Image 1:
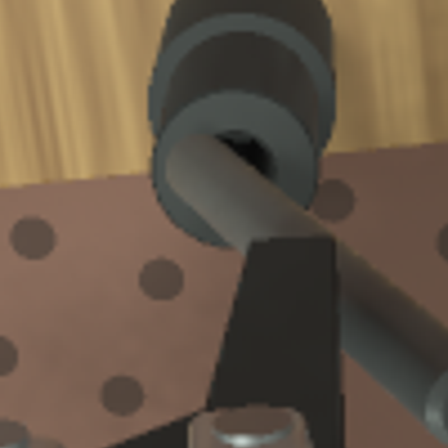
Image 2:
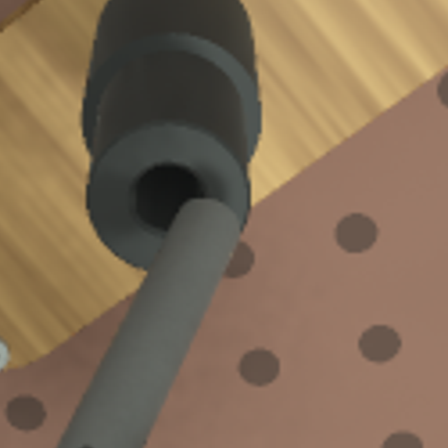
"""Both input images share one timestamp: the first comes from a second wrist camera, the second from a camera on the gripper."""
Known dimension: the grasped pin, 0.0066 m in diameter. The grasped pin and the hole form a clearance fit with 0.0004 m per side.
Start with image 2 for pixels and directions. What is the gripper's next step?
Swing the grasped pin's back end 16° to the right and 12° toward the viewer, pivoting on its tip. Shift the grasped pin 4.4 mm to the left. Then push it straight in.
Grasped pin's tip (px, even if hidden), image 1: (195, 164)
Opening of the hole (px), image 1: (234, 170)
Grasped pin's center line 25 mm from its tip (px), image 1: (280, 238)
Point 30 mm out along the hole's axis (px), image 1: (224, 273)
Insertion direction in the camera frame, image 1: [0.00, -0.38, 0.92]
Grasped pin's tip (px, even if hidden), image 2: (211, 221)
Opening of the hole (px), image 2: (168, 200)
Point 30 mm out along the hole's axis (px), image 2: (163, 334)
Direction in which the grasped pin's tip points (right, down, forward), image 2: [0.33, -0.51, 0.79]
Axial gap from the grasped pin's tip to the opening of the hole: 5.4 mm
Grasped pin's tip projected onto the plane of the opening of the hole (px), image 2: (210, 200)
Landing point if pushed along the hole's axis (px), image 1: (198, 148)
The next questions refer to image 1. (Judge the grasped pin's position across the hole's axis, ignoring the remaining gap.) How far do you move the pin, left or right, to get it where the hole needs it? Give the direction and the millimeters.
4.0 mm right
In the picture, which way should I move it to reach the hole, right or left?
right
